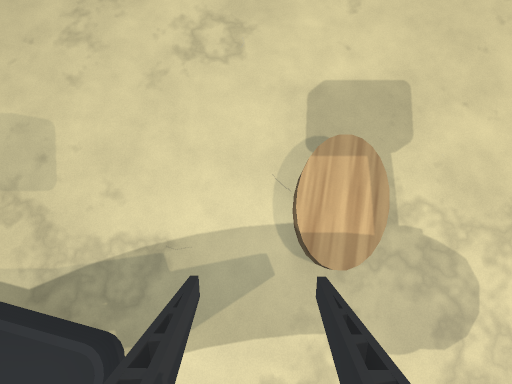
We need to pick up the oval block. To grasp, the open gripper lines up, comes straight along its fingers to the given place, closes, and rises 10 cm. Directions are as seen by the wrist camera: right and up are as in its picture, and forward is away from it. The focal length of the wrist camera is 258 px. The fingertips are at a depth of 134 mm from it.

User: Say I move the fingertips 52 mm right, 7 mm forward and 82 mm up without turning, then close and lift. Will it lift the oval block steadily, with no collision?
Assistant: No.

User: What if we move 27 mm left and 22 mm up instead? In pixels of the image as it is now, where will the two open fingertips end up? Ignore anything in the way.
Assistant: (146, 244) and (263, 244)
